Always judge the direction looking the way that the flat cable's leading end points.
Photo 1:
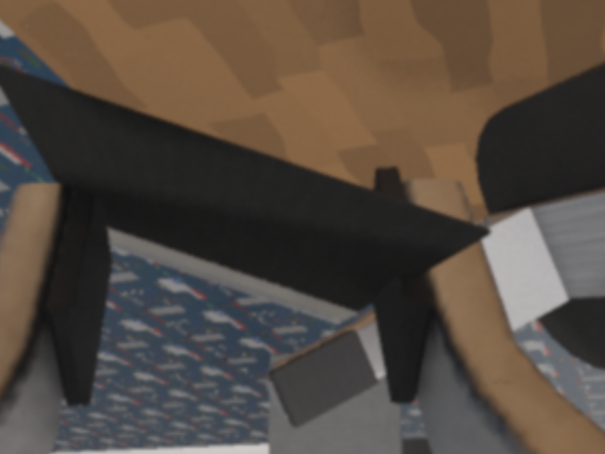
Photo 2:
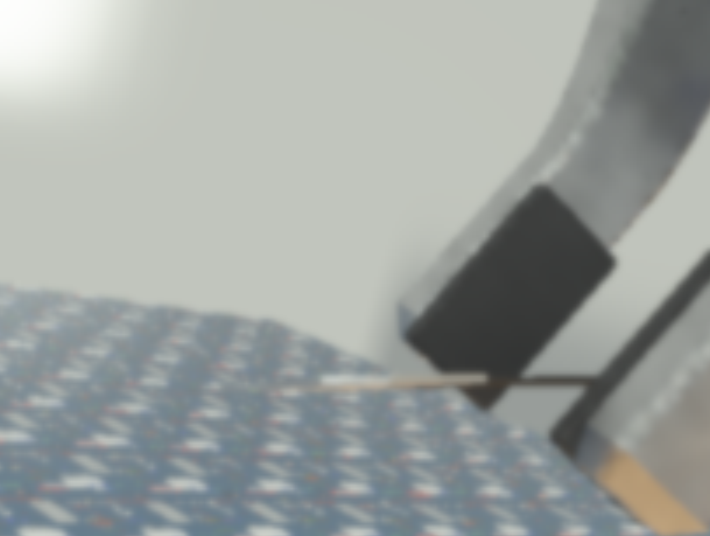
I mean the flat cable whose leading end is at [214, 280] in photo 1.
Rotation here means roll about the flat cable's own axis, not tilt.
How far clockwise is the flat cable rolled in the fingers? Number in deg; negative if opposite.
19
